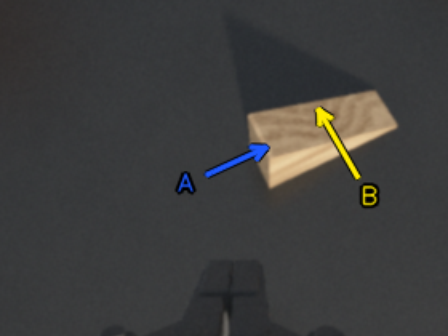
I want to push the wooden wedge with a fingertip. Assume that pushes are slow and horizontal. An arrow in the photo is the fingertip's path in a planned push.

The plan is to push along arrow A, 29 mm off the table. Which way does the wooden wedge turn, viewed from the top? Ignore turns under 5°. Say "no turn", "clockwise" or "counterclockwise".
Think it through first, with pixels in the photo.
The push goes from (207, 174) to (265, 147).
In the photo, it goes mostly right.
The center of mass is at (307, 136). Projected to the push's height, it's at (309, 127).
The push's line passes through the center of mass.
Pushing right, through the center of mass, slides it with almost no turn.
Answer: no turn
